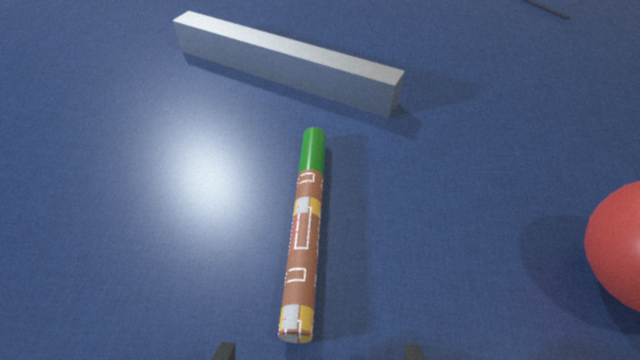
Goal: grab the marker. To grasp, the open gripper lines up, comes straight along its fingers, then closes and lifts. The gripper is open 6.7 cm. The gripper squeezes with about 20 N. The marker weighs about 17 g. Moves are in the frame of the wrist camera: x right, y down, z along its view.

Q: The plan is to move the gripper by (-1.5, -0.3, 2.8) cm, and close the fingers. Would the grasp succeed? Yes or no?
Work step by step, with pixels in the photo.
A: Open fingertips: (218, 322) and (359, 324)
Their height above the table: 1.0 cm
Way in: clear.
The fingers overlap it by 0.8 cm from their tips.
Width at the pads: 1.5 cm
Once gripped, the pads press on it head-on.
Weight: about 17 g
Center of mass: (307, 215)
The pads can hold that.
Answer: Yes

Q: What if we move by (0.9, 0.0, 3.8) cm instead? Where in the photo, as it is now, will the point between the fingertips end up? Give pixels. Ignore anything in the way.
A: (337, 323)
